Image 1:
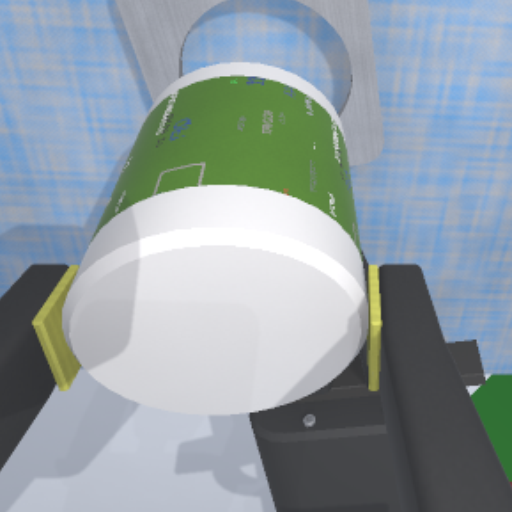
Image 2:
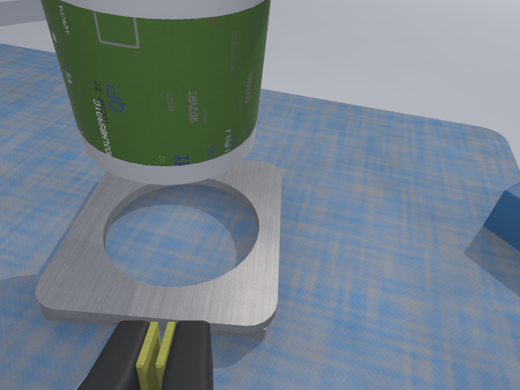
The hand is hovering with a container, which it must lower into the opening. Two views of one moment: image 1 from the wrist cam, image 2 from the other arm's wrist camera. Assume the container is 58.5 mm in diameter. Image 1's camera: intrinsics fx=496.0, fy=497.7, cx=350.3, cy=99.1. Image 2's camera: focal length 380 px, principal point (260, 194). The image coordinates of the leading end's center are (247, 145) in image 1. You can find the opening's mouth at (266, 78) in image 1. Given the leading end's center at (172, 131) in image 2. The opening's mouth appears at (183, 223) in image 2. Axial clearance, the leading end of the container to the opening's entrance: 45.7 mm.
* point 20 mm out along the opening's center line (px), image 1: (259, 103)
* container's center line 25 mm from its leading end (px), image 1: (239, 205)
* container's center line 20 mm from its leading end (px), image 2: (168, 79)
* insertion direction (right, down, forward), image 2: [-0.06, 0.76, 0.65]
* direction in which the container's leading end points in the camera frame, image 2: [-0.10, 0.70, 0.71]
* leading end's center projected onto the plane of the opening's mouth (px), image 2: (182, 223)
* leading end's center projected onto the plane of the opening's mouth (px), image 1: (265, 78)
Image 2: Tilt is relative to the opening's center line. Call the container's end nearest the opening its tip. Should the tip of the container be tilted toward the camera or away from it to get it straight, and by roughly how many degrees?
Toward the camera, 5°
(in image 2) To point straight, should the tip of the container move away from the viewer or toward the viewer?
toward
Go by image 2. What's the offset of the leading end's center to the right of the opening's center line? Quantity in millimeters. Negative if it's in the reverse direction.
0
